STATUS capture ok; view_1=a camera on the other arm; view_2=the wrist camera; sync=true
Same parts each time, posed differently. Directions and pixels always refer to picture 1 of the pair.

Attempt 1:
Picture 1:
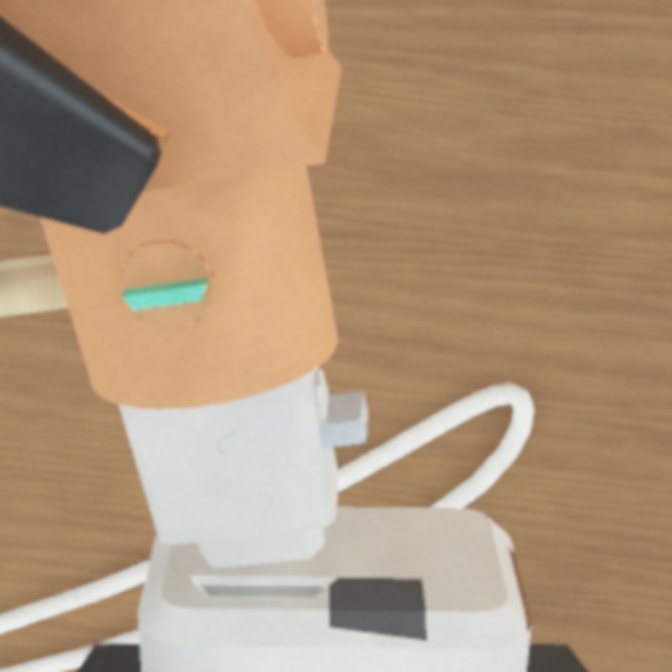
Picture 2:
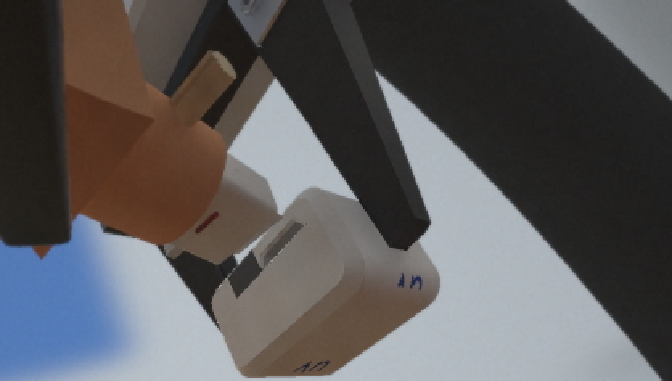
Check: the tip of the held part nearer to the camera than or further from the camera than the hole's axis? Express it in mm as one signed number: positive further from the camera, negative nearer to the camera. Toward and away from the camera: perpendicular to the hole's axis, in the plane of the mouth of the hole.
-1.8
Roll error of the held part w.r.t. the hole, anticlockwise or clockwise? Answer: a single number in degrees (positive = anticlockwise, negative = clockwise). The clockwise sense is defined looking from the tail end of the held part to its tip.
-4
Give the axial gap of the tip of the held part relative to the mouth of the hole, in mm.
4.1 mm

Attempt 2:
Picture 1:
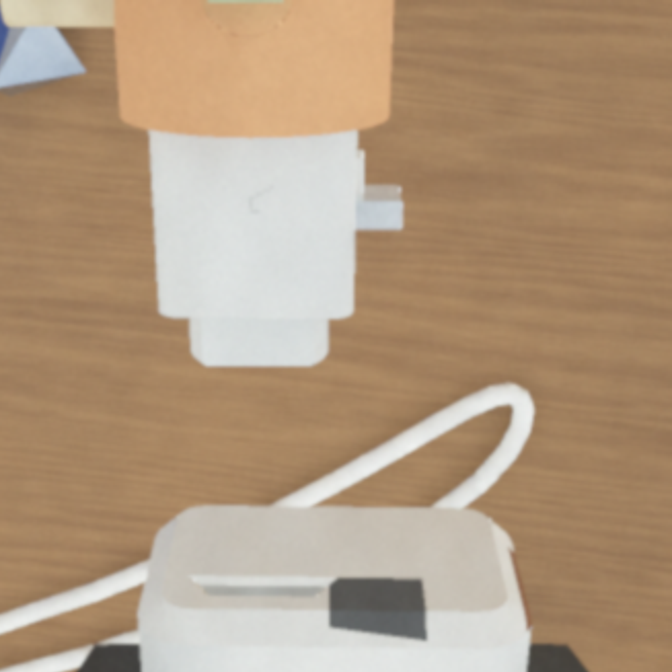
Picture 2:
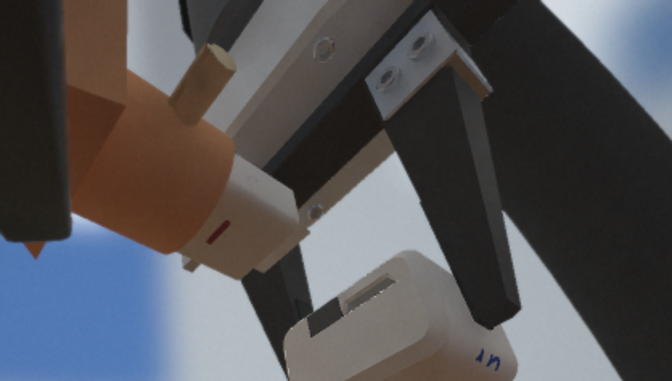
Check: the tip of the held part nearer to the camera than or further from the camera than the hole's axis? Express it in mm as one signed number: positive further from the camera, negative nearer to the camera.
0.0
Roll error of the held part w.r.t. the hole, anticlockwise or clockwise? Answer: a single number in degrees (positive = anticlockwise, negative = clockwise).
0
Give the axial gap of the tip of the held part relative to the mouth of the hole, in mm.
21.3 mm
